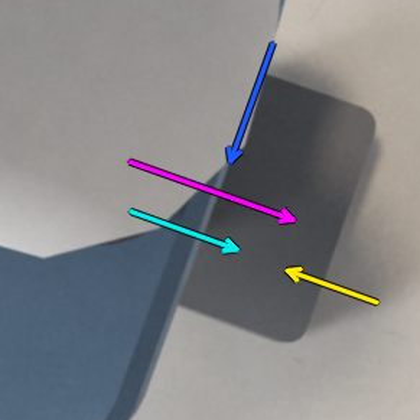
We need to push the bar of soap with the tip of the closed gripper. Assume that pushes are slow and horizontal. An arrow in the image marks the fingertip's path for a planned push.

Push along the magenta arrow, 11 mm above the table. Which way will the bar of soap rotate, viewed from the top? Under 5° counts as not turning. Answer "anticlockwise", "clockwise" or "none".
none

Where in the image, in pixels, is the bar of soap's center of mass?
(261, 207)

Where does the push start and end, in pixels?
From (130, 161) to (292, 219)
